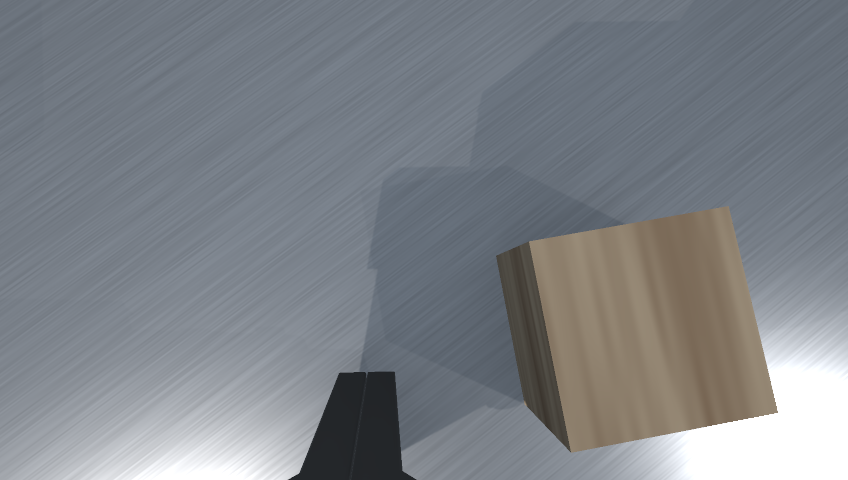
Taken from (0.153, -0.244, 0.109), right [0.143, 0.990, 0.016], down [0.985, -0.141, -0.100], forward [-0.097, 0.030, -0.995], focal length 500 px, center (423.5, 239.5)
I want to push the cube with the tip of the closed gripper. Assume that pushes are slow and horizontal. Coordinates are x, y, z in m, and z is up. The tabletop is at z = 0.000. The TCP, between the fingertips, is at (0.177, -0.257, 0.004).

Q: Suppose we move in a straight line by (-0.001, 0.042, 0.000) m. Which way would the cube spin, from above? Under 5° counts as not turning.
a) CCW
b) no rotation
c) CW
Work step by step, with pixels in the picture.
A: The push goes from (369, 415) to (570, 380).
In the picture, it goes mostly right.
The center of mass is at (611, 319). Projected to the push's height, it's at (589, 316).
The push's line passes below the center of mass.
Pushing right, below the center of mass, turns it counterclockwise.
Answer: a
